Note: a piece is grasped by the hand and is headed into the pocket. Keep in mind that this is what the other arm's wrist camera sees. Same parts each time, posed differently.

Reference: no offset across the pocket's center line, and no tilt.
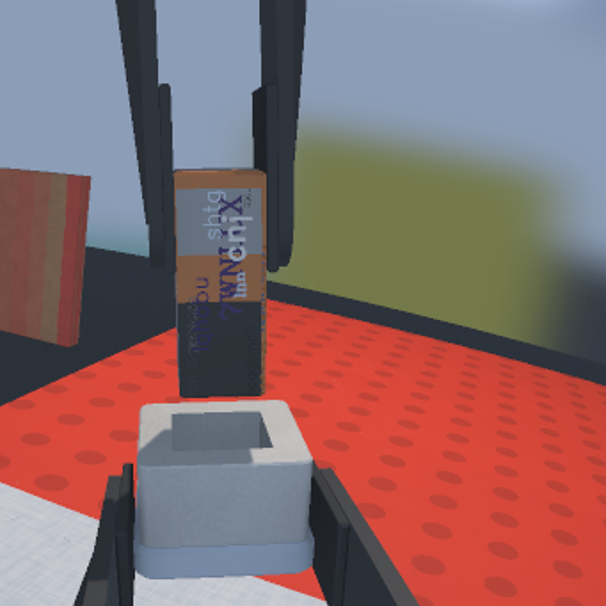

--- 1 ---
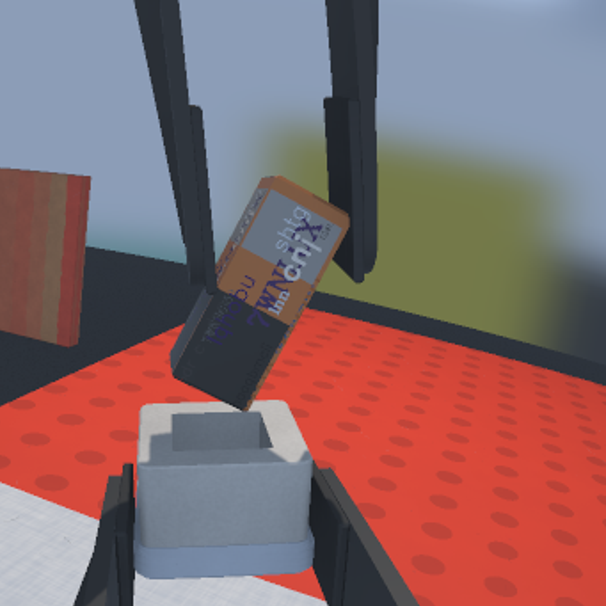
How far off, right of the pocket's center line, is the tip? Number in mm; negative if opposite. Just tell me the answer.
-2.7

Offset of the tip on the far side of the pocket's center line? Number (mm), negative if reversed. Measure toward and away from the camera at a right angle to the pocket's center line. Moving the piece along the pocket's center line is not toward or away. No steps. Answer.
-0.9

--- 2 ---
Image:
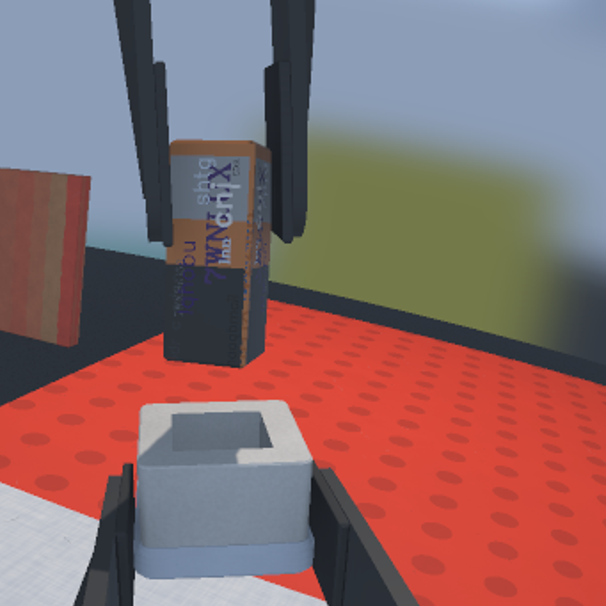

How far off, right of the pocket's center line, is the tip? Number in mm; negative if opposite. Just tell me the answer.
-0.7

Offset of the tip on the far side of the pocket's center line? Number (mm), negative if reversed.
1.7

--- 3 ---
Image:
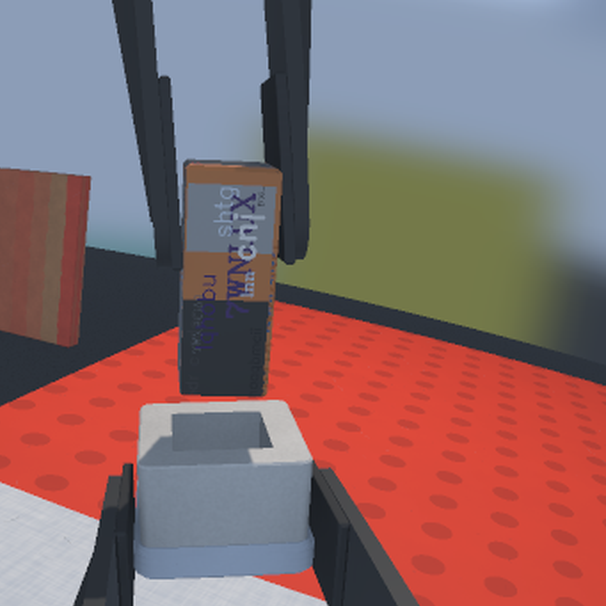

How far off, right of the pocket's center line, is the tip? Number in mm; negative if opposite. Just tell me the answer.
0.1

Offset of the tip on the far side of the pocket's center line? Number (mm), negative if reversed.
-2.0

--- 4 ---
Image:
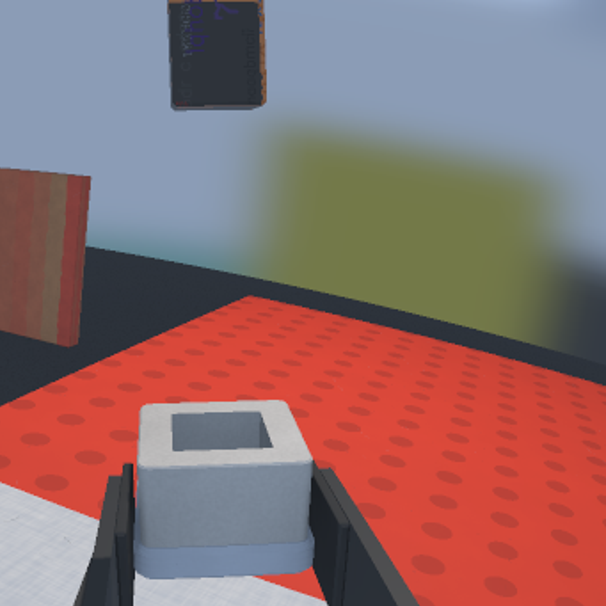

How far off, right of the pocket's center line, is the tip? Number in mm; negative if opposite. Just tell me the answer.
0.2

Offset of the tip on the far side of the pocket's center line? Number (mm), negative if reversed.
0.0

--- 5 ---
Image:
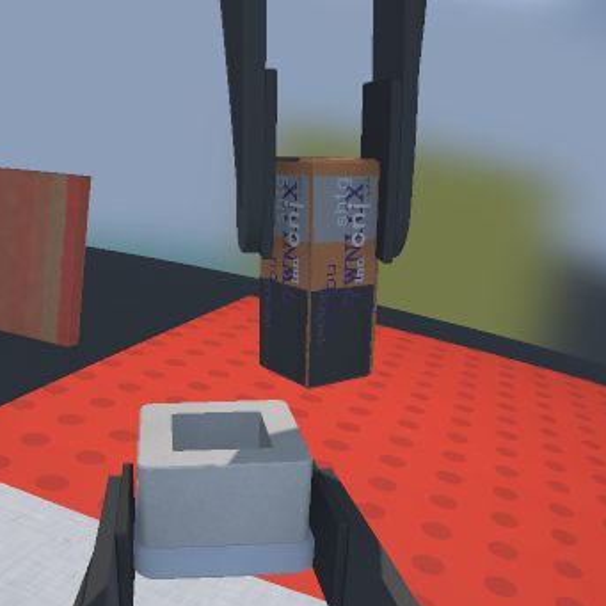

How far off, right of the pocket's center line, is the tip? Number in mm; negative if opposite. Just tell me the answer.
18.6

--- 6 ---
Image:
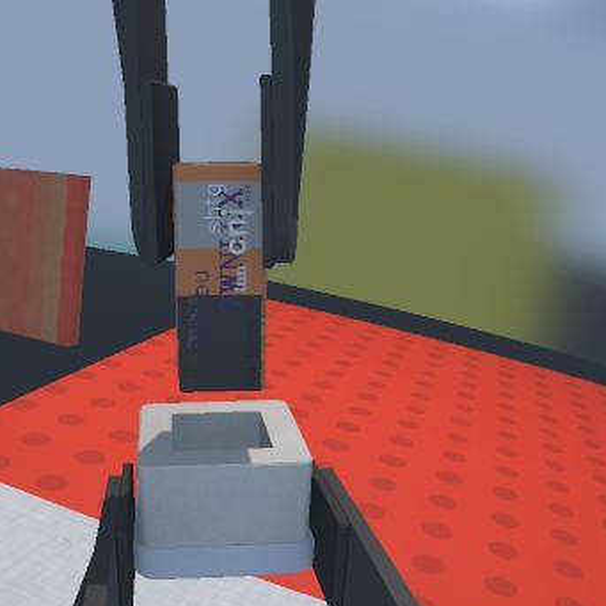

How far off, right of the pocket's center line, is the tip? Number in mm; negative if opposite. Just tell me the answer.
-0.1

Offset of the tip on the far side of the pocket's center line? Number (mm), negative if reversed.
-0.2
